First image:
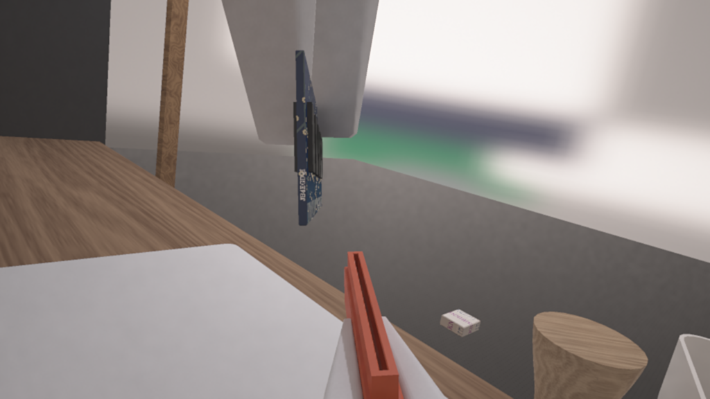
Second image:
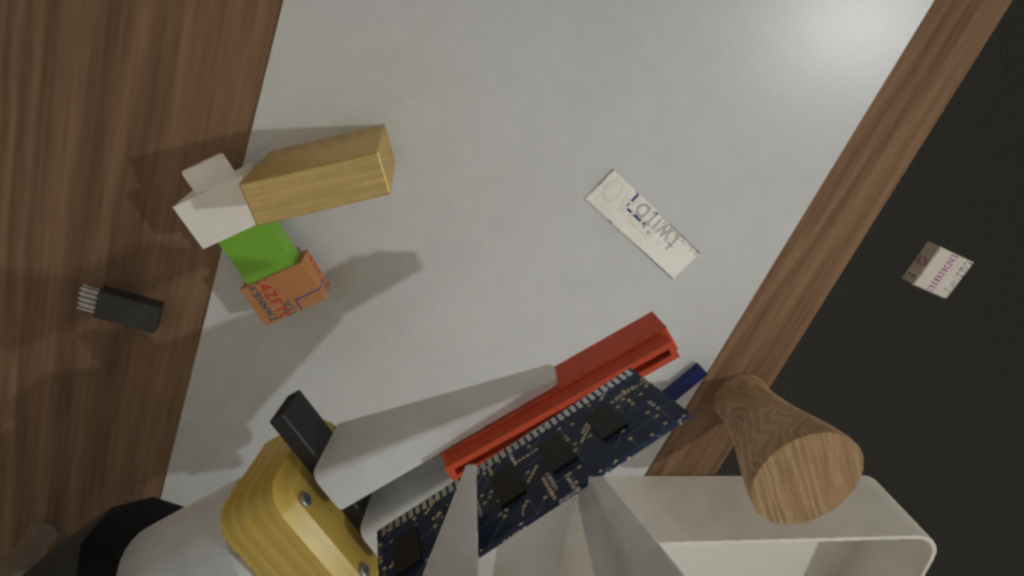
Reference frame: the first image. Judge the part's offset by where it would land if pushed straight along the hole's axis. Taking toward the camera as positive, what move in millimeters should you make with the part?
-13.5 mm

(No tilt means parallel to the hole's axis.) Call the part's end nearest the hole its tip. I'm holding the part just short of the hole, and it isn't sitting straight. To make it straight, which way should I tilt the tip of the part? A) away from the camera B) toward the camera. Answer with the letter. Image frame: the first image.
A

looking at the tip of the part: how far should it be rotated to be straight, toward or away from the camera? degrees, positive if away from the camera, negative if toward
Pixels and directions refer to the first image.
+11°

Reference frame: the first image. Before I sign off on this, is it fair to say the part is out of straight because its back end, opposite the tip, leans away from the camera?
Yes

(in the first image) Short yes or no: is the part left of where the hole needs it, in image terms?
Yes
